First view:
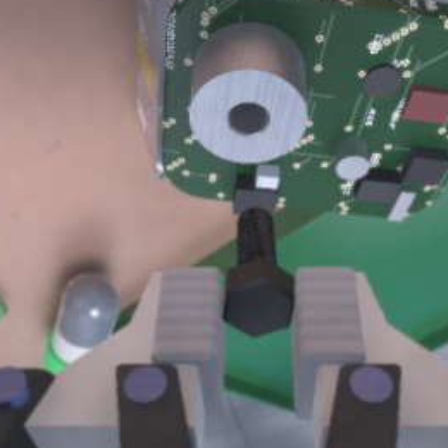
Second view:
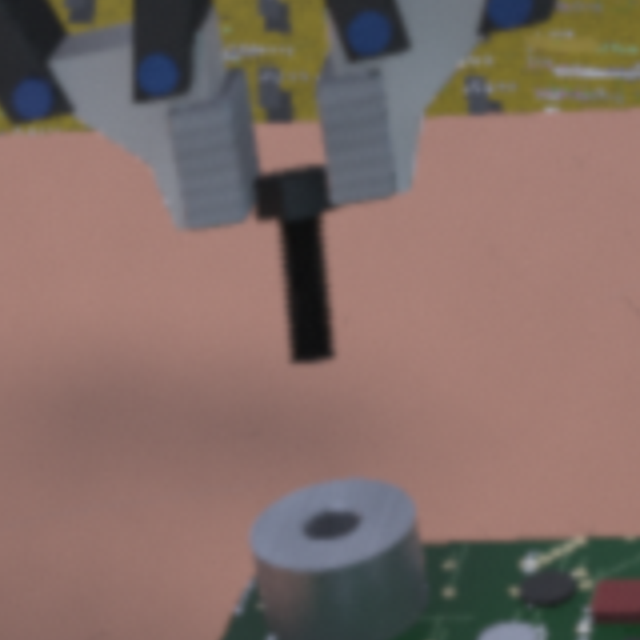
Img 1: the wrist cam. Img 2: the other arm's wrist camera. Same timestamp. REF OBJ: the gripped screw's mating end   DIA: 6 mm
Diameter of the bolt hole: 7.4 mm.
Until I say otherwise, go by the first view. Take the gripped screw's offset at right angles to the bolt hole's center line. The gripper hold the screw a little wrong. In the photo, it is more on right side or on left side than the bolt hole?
Right side
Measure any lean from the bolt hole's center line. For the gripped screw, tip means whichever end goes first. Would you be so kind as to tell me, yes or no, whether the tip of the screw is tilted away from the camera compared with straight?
Yes
